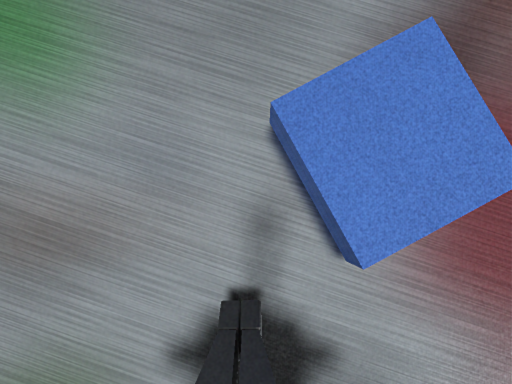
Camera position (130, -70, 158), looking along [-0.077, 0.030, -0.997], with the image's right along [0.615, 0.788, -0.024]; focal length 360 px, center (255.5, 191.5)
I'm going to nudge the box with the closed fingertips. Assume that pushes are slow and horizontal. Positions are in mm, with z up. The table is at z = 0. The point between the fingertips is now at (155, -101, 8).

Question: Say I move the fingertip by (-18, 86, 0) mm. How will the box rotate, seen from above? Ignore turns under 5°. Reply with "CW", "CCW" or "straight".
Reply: straight

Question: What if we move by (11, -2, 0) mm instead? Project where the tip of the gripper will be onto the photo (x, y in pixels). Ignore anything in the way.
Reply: (255, 342)

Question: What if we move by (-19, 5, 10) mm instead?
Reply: (219, 275)

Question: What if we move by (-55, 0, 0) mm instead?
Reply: (161, 210)
